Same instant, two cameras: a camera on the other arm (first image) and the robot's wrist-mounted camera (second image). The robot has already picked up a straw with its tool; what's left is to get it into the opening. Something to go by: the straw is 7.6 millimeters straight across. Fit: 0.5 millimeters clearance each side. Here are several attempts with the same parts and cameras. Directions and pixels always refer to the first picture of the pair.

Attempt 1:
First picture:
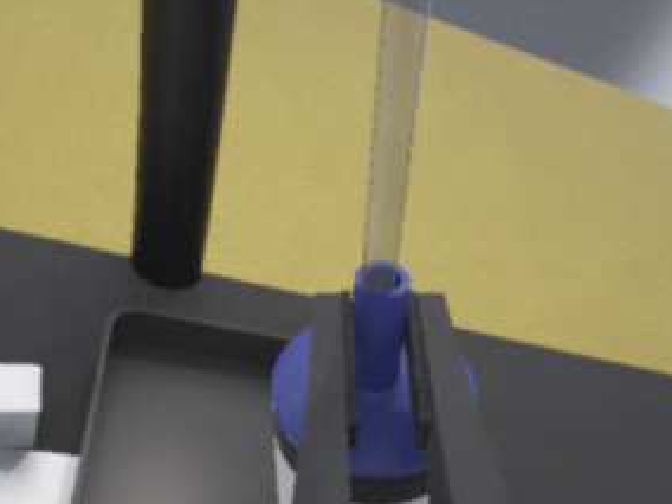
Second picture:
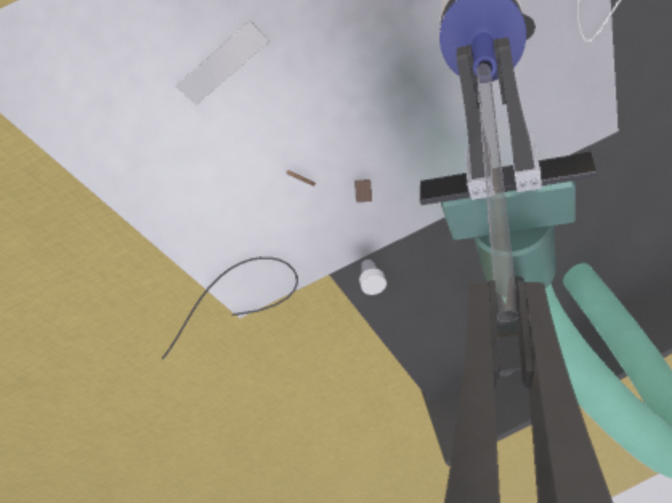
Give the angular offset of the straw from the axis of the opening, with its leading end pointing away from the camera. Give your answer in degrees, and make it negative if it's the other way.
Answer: 3
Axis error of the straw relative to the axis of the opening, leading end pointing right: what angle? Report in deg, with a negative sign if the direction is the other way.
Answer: -1
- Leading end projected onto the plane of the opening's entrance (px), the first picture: (378, 281)

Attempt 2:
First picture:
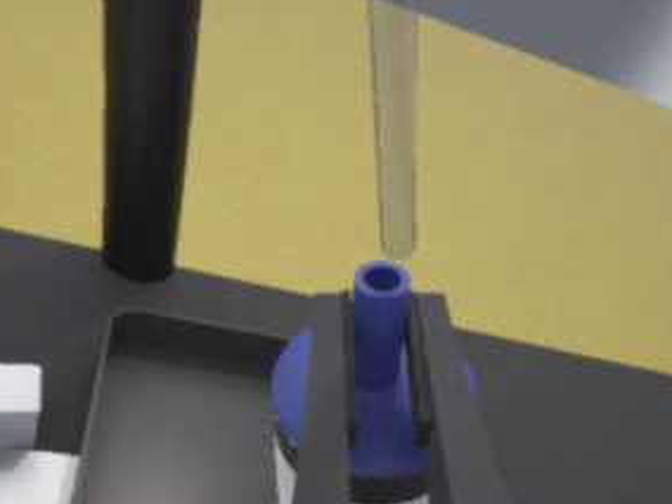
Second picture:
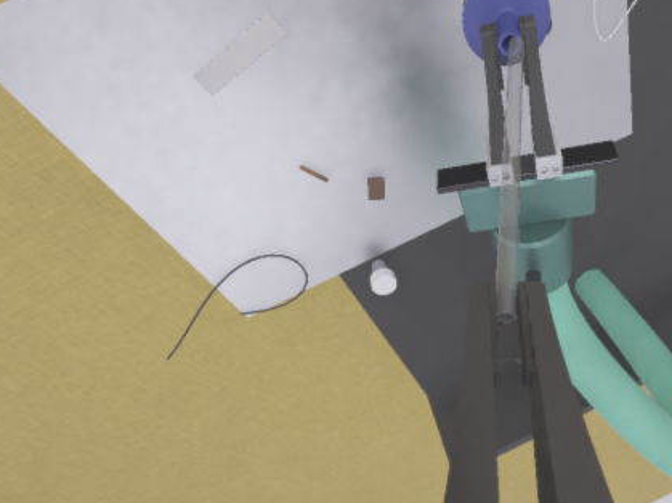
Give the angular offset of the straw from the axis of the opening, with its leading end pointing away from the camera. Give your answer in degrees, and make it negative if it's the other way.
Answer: 11
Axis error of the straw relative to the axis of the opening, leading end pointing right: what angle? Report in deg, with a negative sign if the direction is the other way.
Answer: 5
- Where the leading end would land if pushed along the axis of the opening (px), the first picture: (395, 272)
